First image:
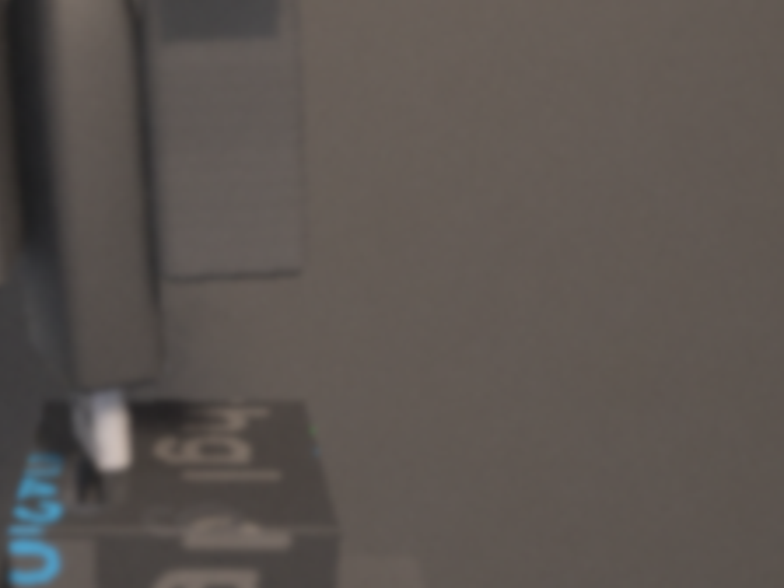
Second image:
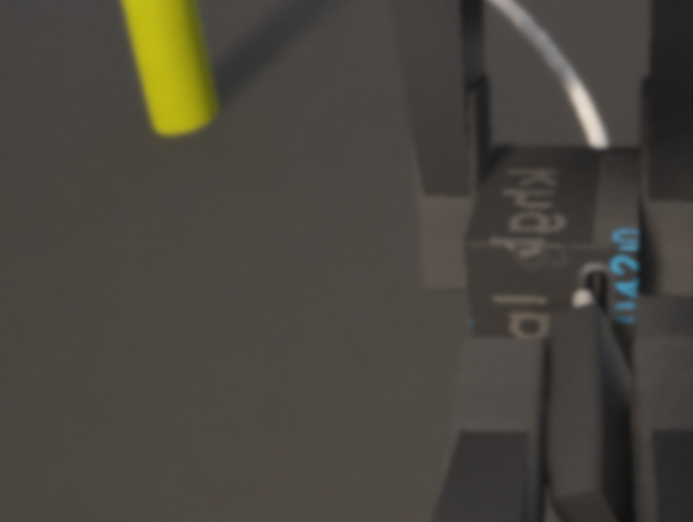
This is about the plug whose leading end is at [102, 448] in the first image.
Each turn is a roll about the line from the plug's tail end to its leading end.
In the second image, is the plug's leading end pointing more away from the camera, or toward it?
away
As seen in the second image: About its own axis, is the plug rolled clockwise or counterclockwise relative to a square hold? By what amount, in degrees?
20° counterclockwise
